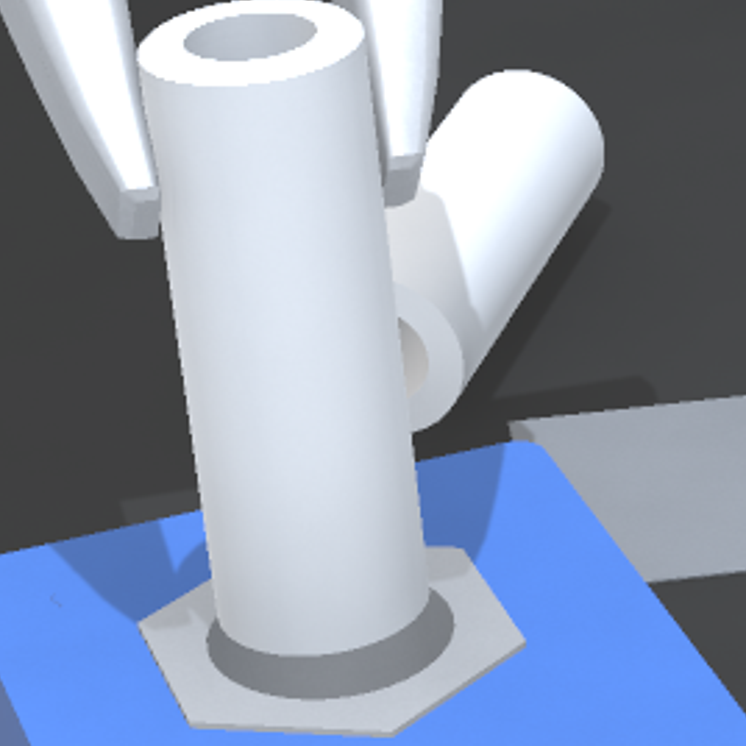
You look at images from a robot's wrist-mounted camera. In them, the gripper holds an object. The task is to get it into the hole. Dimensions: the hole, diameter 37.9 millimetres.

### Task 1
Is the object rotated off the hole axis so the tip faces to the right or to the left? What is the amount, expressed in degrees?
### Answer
2 degrees right

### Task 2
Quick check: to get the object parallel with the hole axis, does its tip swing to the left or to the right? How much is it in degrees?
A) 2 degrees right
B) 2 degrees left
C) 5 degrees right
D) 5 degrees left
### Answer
B

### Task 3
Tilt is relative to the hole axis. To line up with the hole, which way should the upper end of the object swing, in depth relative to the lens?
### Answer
Toward the lens

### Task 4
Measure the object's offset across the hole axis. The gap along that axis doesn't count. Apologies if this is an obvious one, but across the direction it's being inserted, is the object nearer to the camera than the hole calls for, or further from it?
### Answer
further

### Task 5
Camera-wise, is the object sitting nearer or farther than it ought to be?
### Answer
farther
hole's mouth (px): [330, 631]
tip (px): [324, 601]
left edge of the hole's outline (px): [206, 644]
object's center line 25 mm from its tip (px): [305, 458]
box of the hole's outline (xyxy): [207, 567, 454, 699]
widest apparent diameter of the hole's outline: 248 px
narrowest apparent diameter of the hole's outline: 129 px
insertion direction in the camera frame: [0.01, 0.89, 0.45]
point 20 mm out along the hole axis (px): [321, 519]
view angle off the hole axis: 58 degrees
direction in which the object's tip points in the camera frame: [0.05, 0.91, 0.42]
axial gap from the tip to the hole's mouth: 3 mm
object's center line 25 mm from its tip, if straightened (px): [311, 461]
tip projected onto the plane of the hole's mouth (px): [325, 616]
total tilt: 3 degrees
